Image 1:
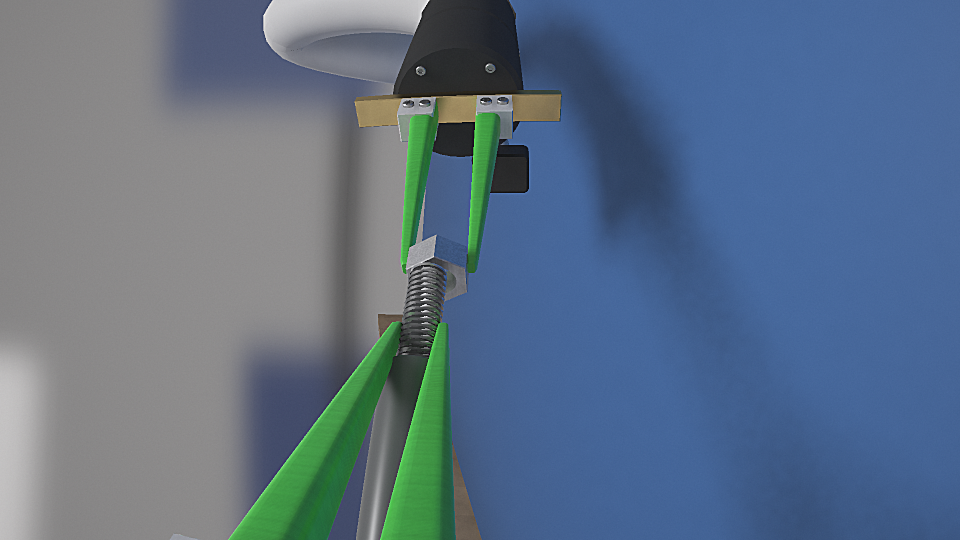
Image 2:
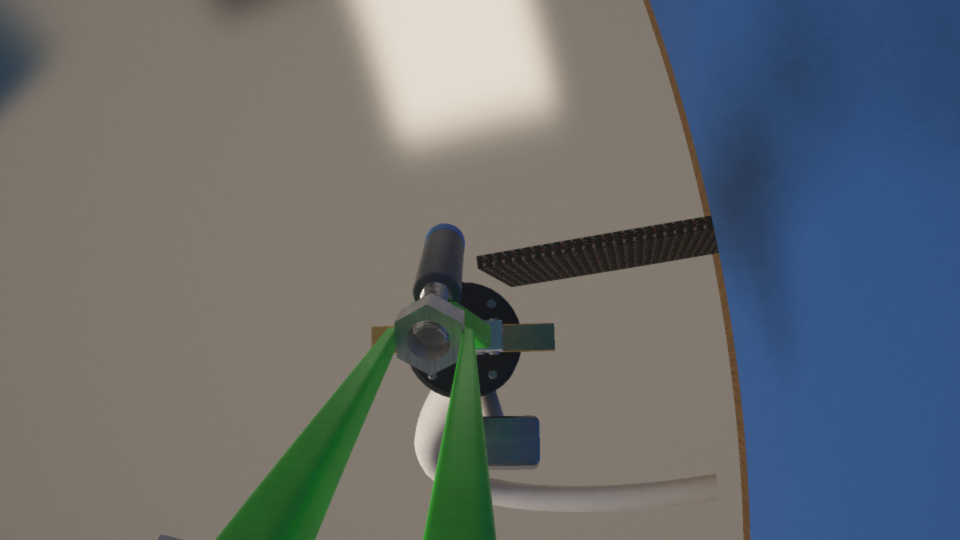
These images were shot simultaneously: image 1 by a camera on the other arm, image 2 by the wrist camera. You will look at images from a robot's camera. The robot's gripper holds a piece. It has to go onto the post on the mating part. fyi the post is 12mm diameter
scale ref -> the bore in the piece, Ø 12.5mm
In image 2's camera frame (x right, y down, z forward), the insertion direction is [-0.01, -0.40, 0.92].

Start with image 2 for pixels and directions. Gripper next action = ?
Tilt the piece's rear end 4° right and 7° away from the camera, pivoting on its leading end. Shift the piece 6.7 mm away from the camera. Then push it straight on.
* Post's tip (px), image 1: (428, 273)
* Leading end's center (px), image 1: (437, 281)
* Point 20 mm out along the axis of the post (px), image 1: (436, 225)
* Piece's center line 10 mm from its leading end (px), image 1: (439, 259)
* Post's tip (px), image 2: (429, 342)
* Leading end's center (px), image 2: (433, 327)
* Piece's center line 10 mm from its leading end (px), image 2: (428, 340)
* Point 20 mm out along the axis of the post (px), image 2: (423, 380)
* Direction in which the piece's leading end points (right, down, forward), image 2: [0.04, -0.28, 0.96]
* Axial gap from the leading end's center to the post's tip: 1.6 mm
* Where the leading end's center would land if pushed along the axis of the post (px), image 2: (433, 324)
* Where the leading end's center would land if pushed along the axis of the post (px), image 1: (436, 285)
